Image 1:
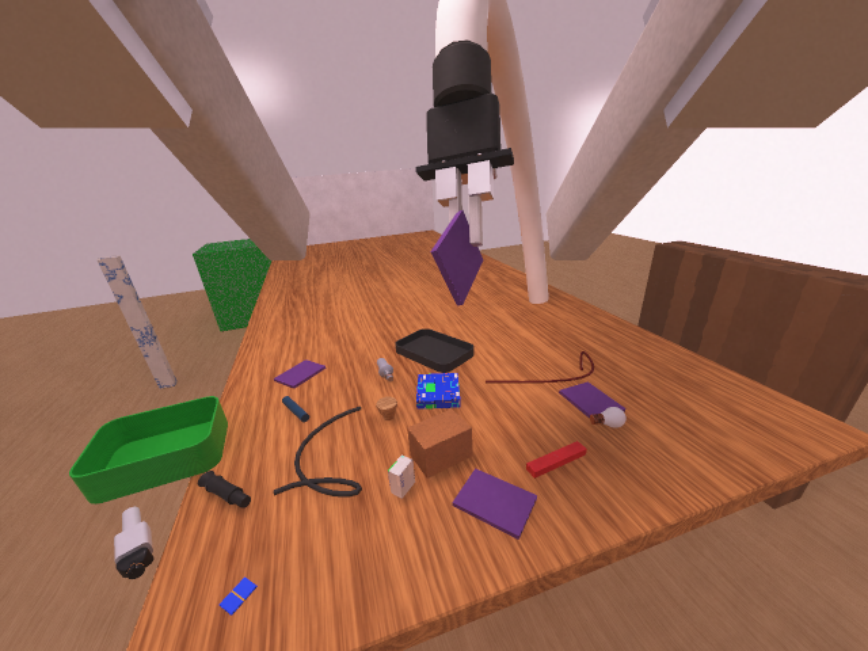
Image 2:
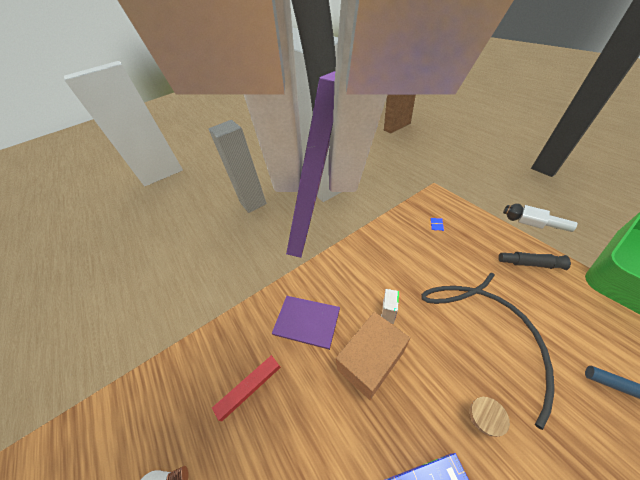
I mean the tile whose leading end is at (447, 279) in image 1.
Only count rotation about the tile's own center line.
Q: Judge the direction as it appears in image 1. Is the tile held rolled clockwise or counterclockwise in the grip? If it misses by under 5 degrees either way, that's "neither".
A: Counterclockwise
